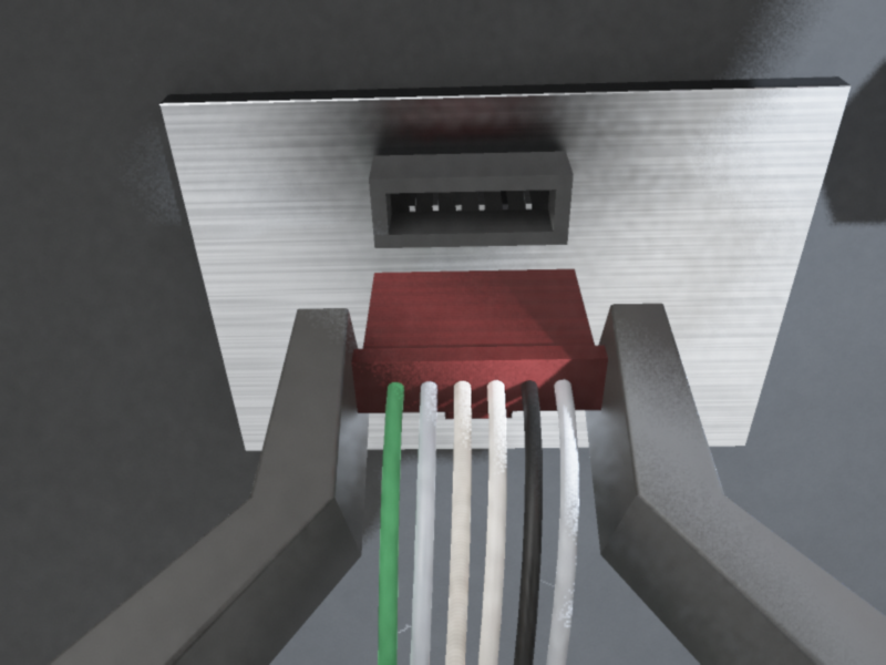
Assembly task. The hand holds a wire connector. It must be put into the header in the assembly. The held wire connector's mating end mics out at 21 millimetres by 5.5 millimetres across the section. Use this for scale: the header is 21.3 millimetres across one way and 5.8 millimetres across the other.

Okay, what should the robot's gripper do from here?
It's lined up and straight, so slide it straight in.

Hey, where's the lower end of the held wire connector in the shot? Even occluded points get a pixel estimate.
x=473, y=291

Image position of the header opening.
x=470, y=212

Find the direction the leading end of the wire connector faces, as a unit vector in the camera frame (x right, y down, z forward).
[0.02, -0.59, 0.81]

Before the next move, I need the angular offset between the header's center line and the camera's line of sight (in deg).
26.5°

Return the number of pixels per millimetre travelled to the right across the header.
7.9

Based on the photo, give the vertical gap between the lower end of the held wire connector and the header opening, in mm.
18.6 mm

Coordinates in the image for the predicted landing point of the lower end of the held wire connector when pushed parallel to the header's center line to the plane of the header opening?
x=470, y=213
